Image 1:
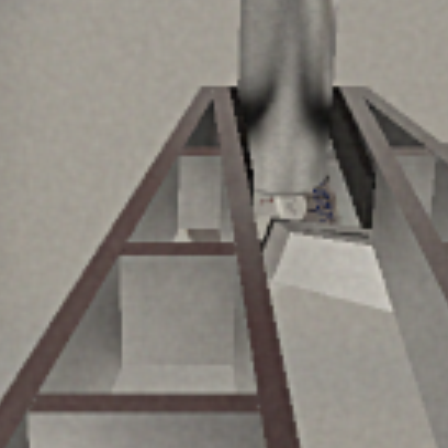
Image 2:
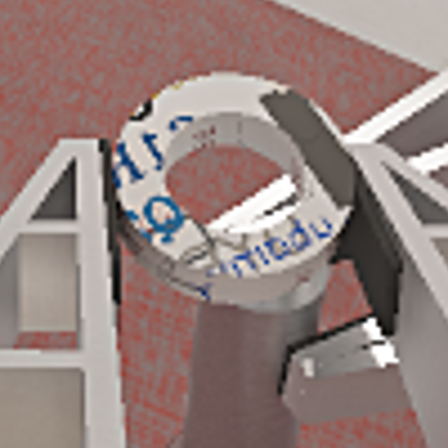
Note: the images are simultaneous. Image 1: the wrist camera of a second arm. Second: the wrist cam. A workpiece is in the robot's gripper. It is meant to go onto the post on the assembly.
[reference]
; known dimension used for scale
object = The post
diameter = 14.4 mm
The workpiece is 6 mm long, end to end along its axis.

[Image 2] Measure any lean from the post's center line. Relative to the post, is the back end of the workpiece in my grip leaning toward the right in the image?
Yes

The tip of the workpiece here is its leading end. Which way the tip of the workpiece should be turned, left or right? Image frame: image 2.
It should be turned to the right.

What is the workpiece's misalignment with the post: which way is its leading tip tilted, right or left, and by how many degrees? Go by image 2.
Left, 3 degrees

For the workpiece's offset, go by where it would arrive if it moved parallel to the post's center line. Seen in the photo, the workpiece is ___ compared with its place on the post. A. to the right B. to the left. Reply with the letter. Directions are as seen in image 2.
B

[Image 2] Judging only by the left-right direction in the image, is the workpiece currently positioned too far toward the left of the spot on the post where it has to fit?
Yes

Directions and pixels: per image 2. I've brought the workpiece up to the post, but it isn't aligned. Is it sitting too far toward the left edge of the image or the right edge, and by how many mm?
The left edge, 4.9 mm

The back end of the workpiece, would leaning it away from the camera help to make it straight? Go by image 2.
Yes
